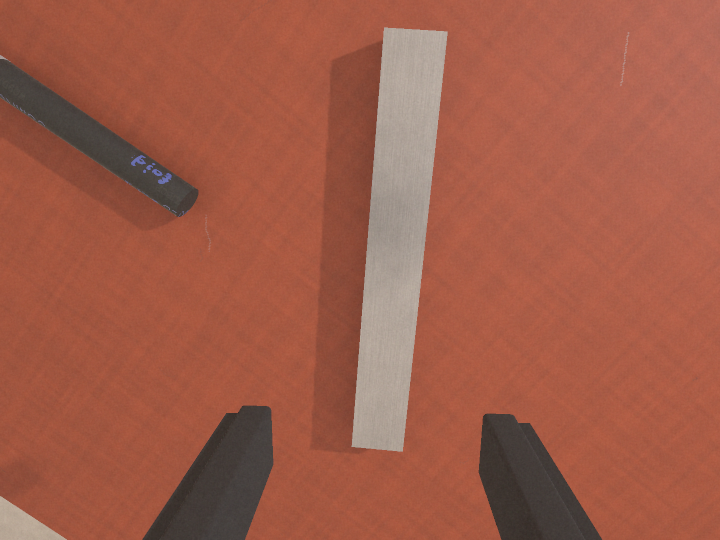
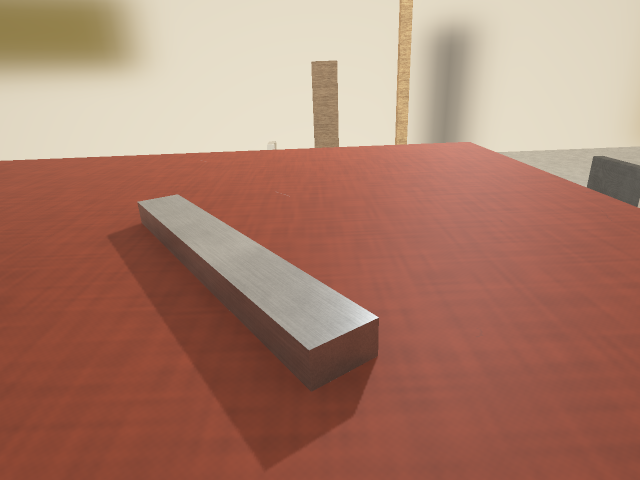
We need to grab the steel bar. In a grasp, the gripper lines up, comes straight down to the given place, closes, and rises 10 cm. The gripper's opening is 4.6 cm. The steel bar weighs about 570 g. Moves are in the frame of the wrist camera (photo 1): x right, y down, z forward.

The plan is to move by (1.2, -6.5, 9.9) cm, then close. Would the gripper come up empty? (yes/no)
no
